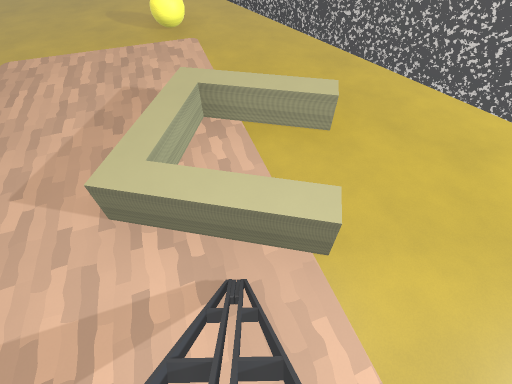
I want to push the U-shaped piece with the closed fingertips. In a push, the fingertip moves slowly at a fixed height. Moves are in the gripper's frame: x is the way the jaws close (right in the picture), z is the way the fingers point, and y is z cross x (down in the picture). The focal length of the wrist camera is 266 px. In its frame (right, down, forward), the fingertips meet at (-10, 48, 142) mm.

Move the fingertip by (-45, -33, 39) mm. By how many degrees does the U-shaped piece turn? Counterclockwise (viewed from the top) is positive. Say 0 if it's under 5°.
-9

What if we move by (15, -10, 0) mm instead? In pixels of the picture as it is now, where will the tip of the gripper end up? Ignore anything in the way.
(263, 265)

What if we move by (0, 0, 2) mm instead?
(236, 281)
